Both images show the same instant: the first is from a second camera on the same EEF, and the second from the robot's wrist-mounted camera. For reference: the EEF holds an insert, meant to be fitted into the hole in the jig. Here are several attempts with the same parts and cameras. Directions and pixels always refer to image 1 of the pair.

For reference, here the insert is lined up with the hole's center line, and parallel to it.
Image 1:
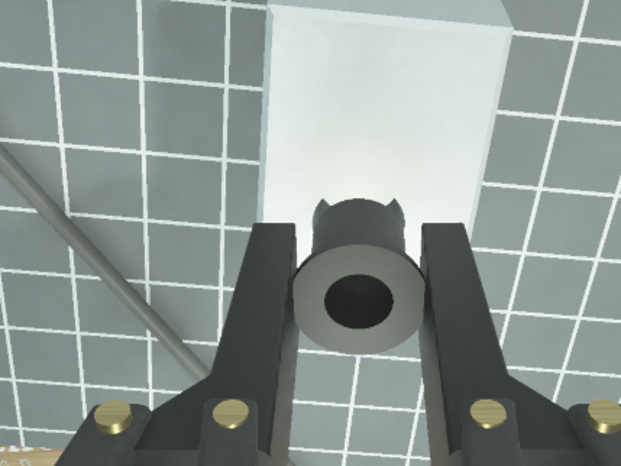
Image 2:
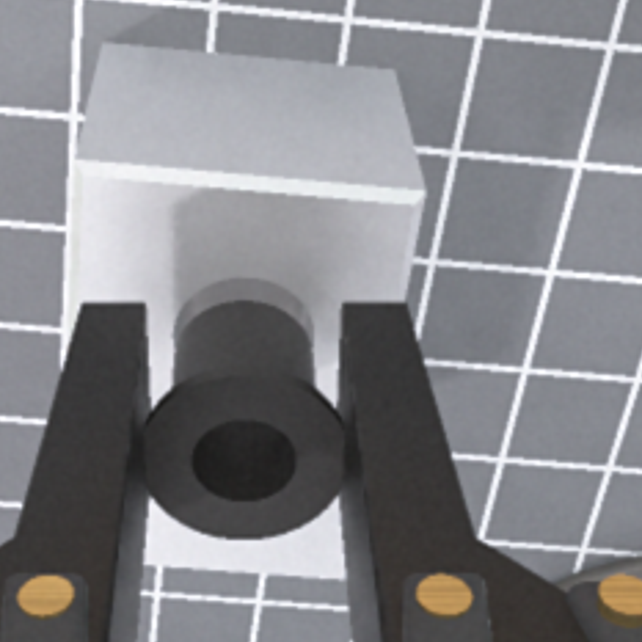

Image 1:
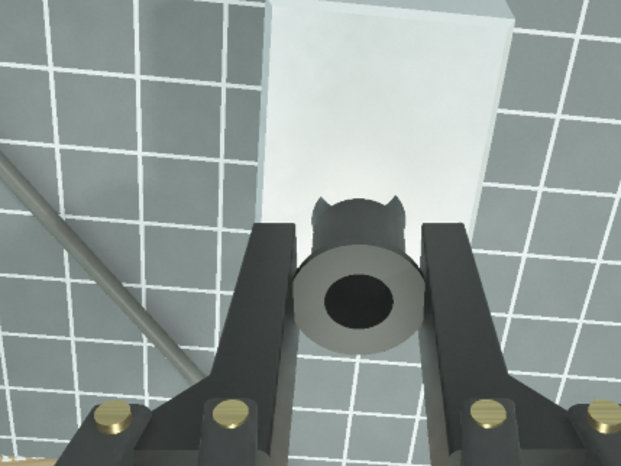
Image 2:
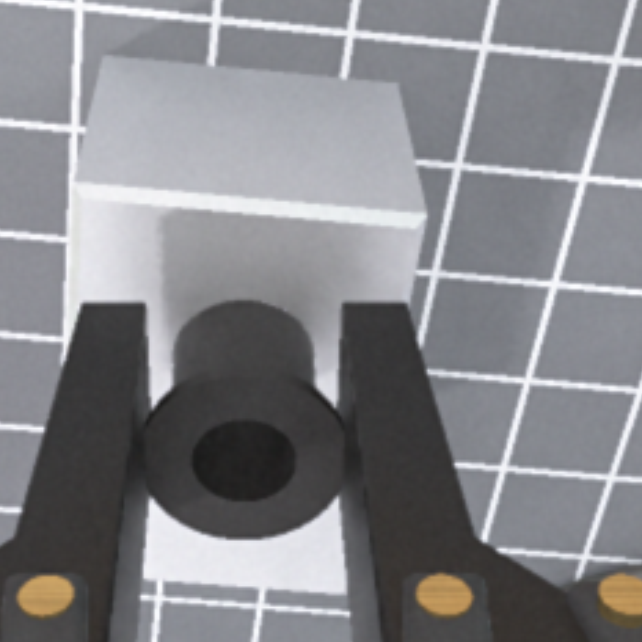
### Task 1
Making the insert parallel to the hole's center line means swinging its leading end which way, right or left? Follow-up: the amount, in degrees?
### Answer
0 degrees
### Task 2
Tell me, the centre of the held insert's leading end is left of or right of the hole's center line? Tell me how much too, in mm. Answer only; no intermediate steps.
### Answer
Left, 0.1 mm
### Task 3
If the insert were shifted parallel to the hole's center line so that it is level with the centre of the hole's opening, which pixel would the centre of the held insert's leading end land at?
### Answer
(358, 229)
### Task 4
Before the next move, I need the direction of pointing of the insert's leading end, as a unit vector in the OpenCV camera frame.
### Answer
[0.00, -0.52, 0.86]

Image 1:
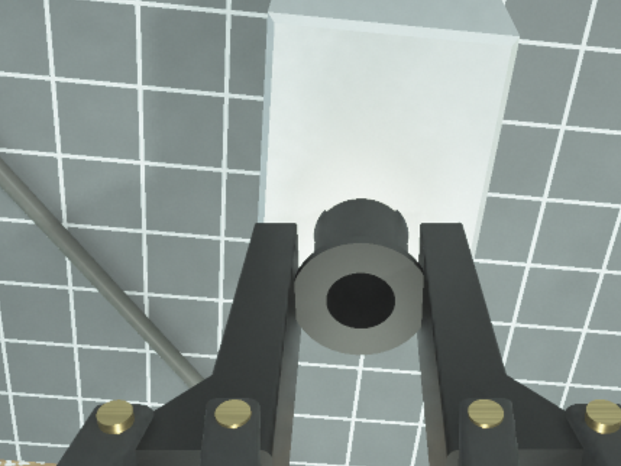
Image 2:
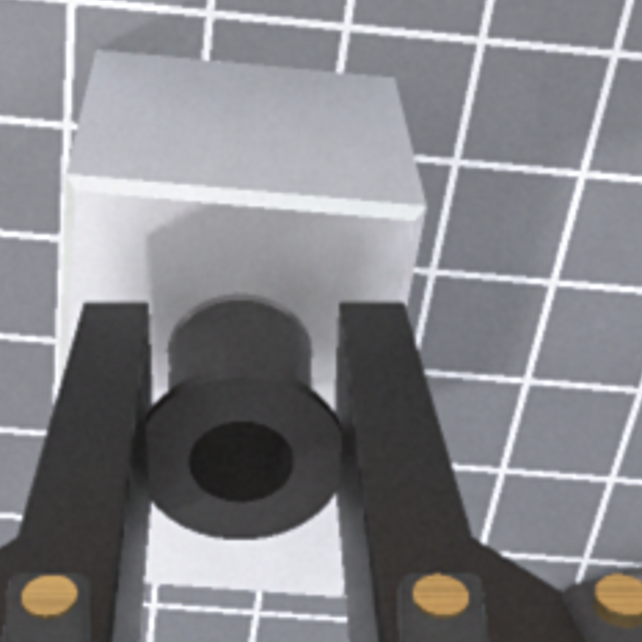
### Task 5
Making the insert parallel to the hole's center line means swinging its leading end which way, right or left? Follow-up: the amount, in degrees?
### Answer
0 degrees
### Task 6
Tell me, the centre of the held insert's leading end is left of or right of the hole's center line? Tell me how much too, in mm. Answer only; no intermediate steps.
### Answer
0.0 mm
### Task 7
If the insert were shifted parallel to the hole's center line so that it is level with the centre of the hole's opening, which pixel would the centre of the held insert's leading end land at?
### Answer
(361, 236)
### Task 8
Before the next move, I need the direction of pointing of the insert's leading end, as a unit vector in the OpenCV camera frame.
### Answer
[0.01, -0.51, 0.86]

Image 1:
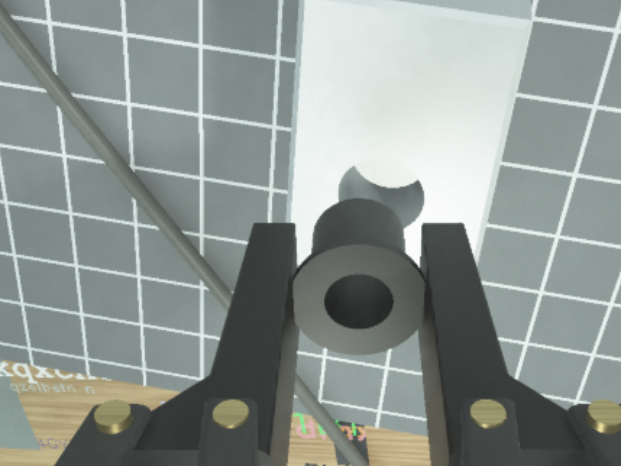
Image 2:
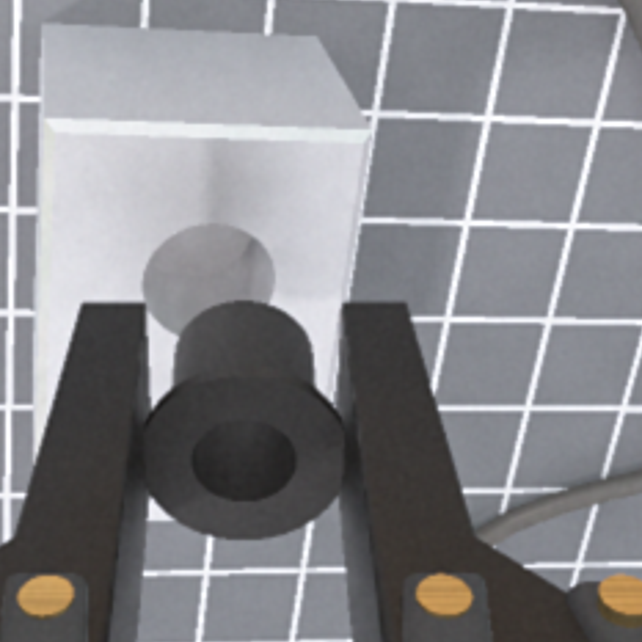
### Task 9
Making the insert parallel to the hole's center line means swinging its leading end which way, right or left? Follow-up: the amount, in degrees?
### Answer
Right, 8 degrees
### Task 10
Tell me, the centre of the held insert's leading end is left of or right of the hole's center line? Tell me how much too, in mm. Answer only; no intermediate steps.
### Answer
Left, 2.5 mm
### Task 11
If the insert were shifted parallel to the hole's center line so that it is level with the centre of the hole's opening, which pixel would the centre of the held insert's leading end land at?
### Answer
(370, 189)
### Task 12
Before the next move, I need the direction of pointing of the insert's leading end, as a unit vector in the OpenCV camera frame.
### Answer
[0.00, -0.52, 0.86]
